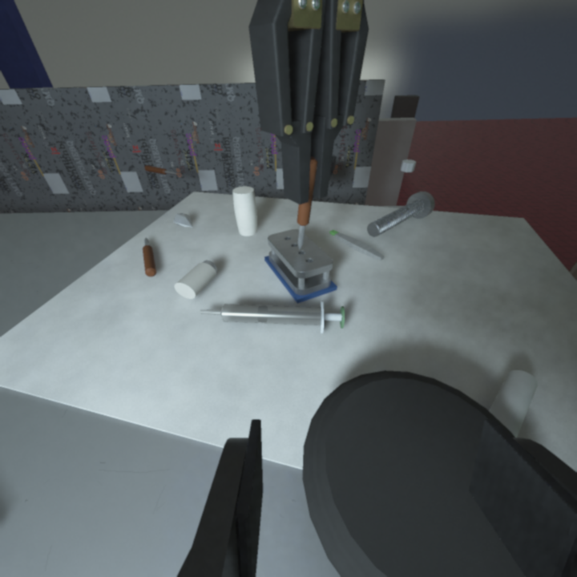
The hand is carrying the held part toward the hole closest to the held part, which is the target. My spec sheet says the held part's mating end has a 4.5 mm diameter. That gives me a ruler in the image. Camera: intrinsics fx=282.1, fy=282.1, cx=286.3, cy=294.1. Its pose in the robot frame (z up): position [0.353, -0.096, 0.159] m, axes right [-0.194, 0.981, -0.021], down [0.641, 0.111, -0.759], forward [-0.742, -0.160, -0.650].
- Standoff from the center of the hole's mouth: 3 mm
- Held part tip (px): [299, 249]
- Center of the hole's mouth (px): [301, 252]
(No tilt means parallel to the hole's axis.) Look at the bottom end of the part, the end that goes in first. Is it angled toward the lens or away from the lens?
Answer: away
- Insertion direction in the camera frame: [0.02, 0.76, 0.65]
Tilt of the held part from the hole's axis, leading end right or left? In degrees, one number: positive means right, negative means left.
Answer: -5
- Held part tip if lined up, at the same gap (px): [301, 249]
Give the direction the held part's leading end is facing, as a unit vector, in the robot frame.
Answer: [-0.09, -0.10, -0.99]
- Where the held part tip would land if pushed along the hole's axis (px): [299, 252]
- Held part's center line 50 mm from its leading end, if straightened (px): [300, 191]
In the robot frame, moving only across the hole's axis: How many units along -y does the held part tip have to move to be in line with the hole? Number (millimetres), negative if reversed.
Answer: -2
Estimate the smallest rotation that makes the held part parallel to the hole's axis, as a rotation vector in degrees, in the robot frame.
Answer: [6, -5, 0]
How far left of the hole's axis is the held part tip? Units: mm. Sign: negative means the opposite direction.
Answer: 2
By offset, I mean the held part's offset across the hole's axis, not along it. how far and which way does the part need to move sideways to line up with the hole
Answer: 2 mm right
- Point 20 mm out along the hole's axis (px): [301, 231]
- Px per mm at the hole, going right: 1.2
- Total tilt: 8 degrees
